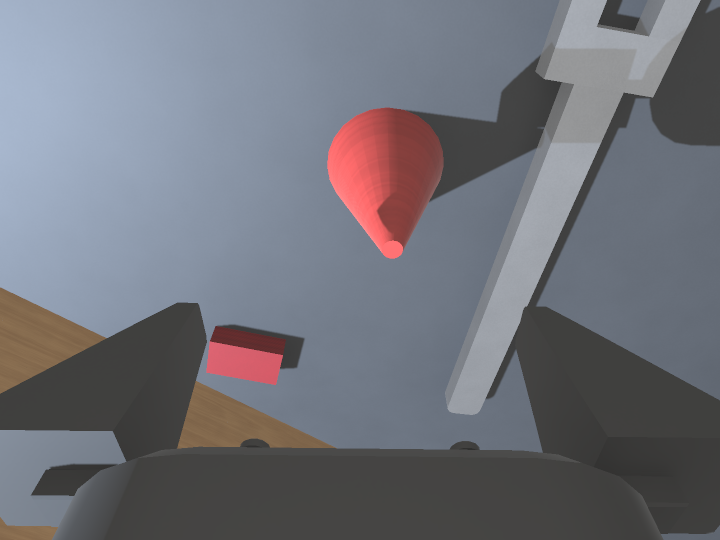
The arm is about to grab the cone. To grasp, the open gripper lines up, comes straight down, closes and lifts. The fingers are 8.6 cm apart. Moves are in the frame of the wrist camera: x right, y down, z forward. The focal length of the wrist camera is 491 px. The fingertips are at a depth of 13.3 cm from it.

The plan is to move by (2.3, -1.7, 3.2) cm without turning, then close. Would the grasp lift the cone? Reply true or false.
false
